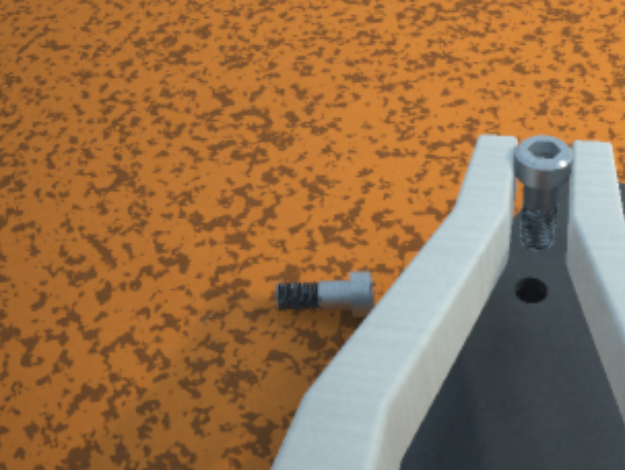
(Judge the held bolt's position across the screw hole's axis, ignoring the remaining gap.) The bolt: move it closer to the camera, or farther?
Closer
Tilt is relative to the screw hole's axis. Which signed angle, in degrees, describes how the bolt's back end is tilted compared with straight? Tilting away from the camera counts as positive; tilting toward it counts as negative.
+4.9°
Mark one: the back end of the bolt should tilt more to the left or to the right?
right
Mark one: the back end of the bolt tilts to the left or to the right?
left
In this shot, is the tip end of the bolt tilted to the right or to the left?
It's tilted to the right.
